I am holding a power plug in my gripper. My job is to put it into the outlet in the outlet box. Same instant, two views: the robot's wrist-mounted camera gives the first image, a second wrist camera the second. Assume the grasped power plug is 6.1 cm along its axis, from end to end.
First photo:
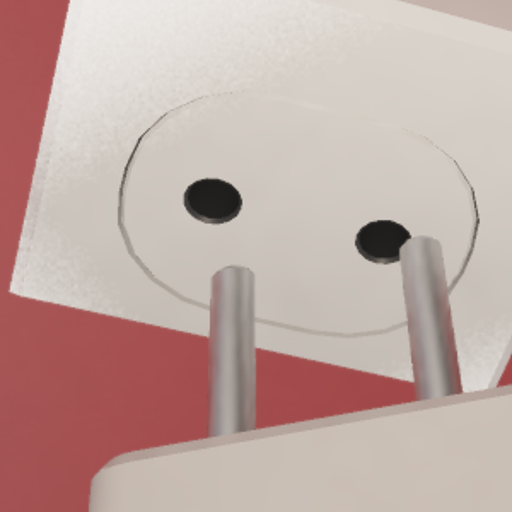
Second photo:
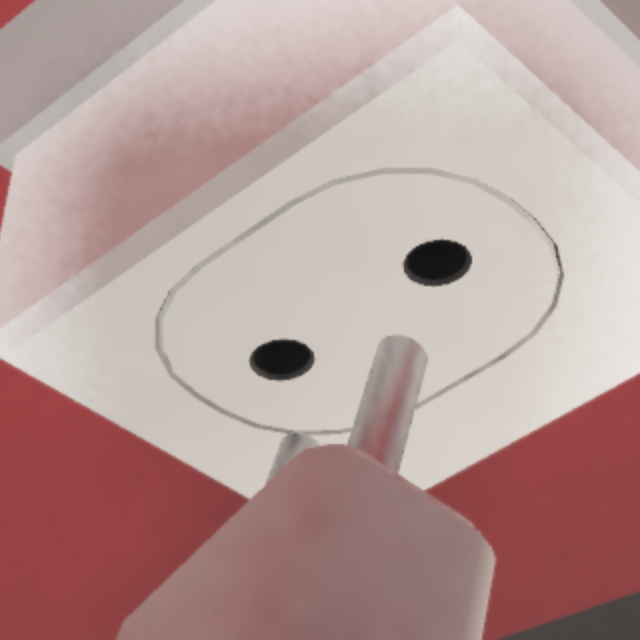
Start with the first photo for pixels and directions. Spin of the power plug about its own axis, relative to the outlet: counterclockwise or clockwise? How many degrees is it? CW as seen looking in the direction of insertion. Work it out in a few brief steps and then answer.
Across its tip, its midline runs from (212, 276) to (439, 240)
Matched to the outlet, that would run from (212, 256) to (433, 260)
So it's rolled about 21° counterclockwise
So: counterclockwise, 21°
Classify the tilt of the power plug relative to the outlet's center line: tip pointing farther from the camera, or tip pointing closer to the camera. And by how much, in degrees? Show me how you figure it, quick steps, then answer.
If it were straight, the power plug would be seen about 45° from end-on
It's seen about 63° from end-on
Its rear end leans 63 - 45 = 18° farther from the camera, so its tip points closer to the camera
So: closer, 18°
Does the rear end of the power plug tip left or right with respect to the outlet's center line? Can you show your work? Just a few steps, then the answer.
Tip at (327, 258)
20 mm back along its center line: (340, 476)
If it were straight, that would be at (301, 437)
The difference has a component of 47.1 px right
At about 11.66 px/mm, that's 47.1 / 11.66 = 4.0 mm
Its rear end leans asin(4.0 / 20) = 12° that way, so its tip points left
So: right
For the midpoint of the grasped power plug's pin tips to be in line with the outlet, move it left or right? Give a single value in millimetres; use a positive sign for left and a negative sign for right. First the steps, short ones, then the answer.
Tip at (327, 258), outlet at (299, 222)
Gap along the axis ≈ 6.2 mm
Pushed straight in, it lands at (333, 214)
Its miss has a component of 32.8 px right
Scale that way ≈ 9.31 px/mm
Offset = 32.8 / 9.31 = 3.5 mm
So: 3.5
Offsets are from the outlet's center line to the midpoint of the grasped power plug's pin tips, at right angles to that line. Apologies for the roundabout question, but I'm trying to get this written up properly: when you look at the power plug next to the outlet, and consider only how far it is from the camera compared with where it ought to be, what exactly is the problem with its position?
It's too close to the camera
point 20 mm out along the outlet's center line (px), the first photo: (269, 382)
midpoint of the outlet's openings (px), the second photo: (357, 313)
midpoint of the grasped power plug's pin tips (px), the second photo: (351, 399)
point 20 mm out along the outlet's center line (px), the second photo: (383, 528)
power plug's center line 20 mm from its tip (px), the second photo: (281, 619)
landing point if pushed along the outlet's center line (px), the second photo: (345, 339)
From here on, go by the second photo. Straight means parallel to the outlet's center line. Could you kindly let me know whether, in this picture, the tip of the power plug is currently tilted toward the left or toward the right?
The tip is tilted toward the right.
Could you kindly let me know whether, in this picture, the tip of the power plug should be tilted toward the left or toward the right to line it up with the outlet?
The tip should be tilted toward the left.
